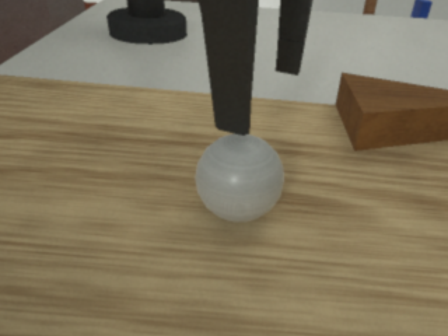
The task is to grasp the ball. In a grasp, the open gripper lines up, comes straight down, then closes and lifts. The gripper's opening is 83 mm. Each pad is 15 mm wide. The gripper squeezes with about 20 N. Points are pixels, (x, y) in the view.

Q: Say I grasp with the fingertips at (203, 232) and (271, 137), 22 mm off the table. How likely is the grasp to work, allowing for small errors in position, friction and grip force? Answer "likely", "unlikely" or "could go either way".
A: likely
